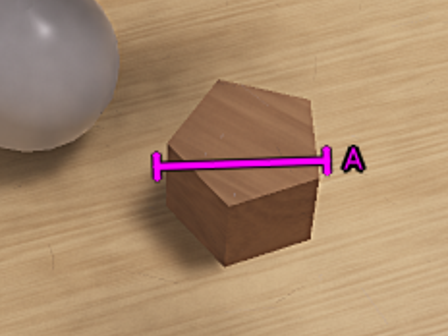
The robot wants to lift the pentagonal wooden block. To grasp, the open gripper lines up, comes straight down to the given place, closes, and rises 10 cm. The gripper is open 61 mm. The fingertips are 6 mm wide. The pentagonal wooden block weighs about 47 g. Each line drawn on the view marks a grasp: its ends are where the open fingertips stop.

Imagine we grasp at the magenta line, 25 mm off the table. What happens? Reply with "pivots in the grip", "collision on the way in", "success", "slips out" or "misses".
success
